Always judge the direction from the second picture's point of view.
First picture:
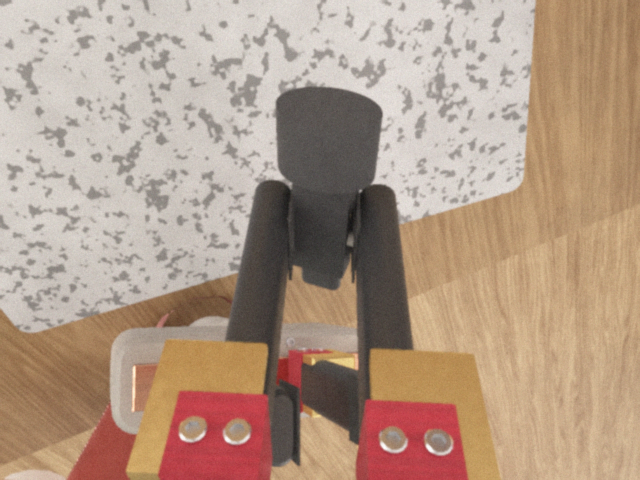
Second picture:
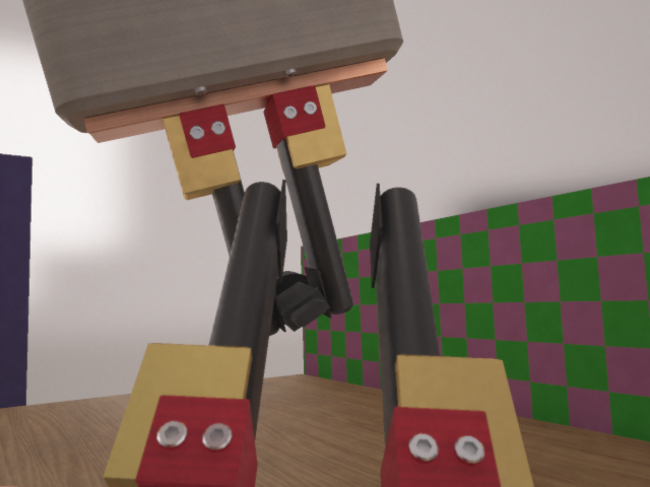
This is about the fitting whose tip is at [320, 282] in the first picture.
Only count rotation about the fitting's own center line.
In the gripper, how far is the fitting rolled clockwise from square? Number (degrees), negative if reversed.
-17
